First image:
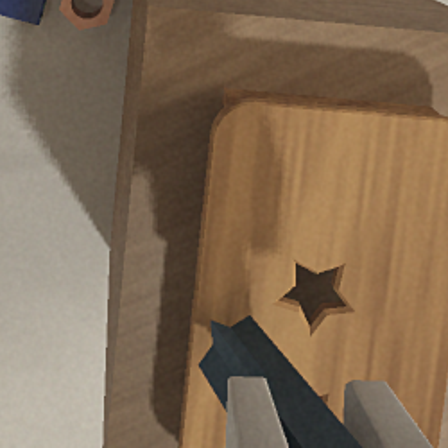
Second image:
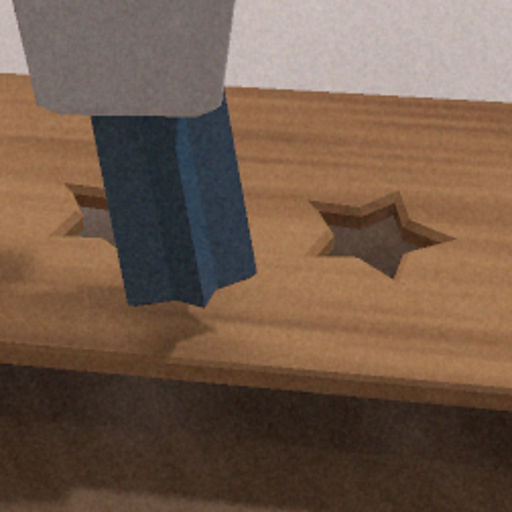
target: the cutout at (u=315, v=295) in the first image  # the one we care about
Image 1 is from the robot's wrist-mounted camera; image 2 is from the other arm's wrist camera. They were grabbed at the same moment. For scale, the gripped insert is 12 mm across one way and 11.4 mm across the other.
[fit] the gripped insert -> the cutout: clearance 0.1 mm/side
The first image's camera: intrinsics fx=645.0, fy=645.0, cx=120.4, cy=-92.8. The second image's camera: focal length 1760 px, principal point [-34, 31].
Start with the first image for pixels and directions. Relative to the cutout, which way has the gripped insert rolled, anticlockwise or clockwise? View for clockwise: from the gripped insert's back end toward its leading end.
anticlockwise
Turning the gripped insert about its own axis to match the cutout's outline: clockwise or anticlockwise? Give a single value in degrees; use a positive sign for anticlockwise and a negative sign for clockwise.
-3
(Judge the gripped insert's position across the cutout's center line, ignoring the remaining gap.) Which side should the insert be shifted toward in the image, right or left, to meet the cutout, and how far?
Right, 17.2 mm
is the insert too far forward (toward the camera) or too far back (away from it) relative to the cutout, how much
too far back, 1.8 mm
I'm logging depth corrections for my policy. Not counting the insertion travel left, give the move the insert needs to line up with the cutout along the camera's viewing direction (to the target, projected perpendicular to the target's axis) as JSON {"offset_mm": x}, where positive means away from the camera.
{"offset_mm": -1.8}
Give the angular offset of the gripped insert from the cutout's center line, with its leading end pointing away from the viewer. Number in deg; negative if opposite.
6
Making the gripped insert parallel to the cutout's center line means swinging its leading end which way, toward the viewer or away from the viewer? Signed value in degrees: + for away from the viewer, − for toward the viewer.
-6
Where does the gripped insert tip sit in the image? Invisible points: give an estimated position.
[229, 347]
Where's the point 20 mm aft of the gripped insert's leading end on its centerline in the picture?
[284, 423]
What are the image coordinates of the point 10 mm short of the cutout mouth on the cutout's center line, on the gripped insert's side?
[333, 336]
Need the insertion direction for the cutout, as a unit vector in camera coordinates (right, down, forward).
[0.01, -0.07, 1.00]
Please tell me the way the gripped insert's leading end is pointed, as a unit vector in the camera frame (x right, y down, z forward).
[-0.24, 0.10, 0.97]
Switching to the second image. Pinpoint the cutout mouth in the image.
[119, 213]
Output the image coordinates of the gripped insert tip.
[188, 285]
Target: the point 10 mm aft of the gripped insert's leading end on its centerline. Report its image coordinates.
[168, 183]
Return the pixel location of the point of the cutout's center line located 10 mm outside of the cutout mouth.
[117, 129]
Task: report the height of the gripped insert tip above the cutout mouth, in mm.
3.6 mm
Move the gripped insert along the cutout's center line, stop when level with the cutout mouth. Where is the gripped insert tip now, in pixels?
[188, 316]
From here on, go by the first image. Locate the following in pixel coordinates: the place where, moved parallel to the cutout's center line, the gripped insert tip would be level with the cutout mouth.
[226, 332]
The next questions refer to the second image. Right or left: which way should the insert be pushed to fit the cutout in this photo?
It should be pushed to the left.
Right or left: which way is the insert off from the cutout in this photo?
It's off to the right.
